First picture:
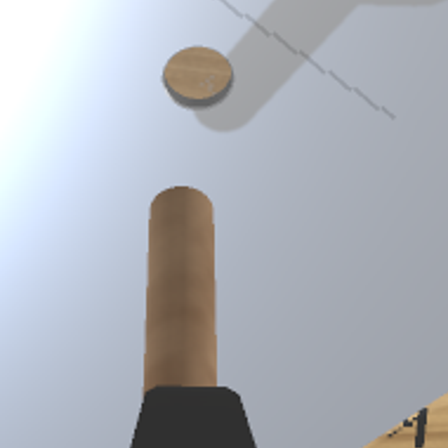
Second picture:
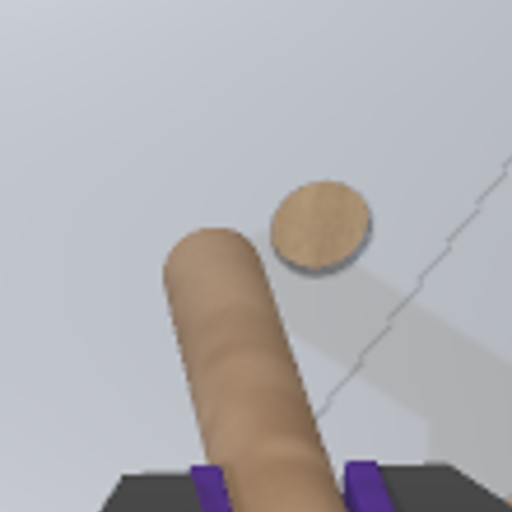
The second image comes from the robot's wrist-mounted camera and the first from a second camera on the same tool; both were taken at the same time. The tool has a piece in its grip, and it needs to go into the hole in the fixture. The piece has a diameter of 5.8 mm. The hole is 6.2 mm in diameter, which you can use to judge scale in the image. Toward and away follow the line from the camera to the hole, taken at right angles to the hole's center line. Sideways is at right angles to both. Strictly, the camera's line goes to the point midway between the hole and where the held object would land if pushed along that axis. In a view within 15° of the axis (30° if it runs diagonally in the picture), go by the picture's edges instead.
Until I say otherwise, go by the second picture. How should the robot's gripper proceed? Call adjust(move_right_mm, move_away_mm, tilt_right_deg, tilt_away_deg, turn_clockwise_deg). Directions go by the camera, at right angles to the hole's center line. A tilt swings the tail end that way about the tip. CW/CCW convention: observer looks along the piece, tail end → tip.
adjust(6.9, 3.8, 0, 0, 0)
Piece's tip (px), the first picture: (181, 212)
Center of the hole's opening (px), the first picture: (198, 79)
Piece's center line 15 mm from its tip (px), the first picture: (180, 327)
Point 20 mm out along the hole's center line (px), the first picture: (199, 218)
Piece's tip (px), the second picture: (212, 274)
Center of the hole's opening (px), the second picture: (322, 230)
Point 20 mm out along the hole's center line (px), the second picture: (378, 367)
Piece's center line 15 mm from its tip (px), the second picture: (244, 384)
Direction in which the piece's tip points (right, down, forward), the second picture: [-0.04, -0.51, 0.86]
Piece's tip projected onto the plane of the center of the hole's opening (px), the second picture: (195, 215)
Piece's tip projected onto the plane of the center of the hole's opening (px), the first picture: (181, 152)
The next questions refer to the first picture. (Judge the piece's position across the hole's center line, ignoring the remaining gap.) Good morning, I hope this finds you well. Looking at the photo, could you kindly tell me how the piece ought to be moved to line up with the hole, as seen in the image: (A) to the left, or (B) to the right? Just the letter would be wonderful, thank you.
B
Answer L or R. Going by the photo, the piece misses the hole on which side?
L
